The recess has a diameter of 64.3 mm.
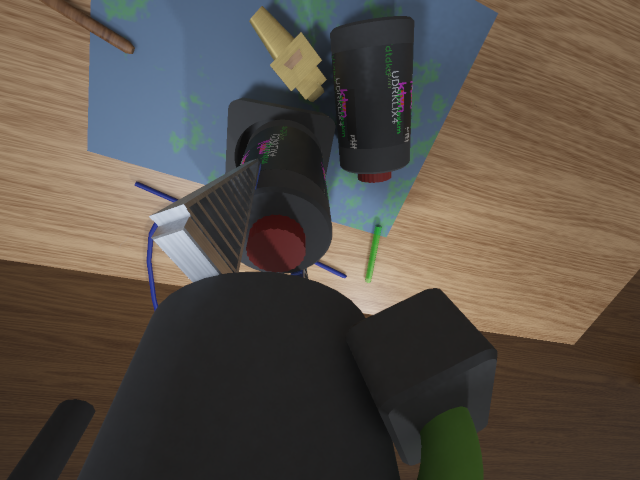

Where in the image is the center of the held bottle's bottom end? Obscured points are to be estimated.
(284, 157)

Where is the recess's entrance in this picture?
(273, 160)

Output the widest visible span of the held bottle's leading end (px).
71 px

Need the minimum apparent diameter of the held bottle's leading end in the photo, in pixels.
66 px

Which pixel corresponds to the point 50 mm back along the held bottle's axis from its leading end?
(282, 187)

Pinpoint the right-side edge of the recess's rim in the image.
(311, 159)

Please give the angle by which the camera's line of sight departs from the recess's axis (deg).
13°

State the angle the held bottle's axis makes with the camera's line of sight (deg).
24°

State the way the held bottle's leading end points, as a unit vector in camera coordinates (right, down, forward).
[-0.05, -0.64, 0.77]

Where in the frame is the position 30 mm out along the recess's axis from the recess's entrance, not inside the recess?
(272, 169)

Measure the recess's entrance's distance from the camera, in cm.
26.4 cm

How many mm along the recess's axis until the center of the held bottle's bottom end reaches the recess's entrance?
Unclear from nearly end-on: about 0 to 10 mm. A side view would settle it.

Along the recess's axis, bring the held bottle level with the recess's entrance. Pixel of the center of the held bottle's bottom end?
(284, 155)

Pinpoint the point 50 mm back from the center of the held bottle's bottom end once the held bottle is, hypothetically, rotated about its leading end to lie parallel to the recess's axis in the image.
(285, 173)

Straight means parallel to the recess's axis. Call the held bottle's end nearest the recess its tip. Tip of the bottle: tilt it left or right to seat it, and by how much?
Left by 3°

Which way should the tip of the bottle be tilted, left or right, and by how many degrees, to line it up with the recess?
Left, 3 degrees

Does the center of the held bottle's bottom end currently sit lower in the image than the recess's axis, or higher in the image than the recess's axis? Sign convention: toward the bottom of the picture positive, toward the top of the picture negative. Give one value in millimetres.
-3.6

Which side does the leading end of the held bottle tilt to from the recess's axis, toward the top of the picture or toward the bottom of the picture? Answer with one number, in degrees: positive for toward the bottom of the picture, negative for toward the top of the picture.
-12

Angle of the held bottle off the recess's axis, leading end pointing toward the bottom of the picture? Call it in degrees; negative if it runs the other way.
-12
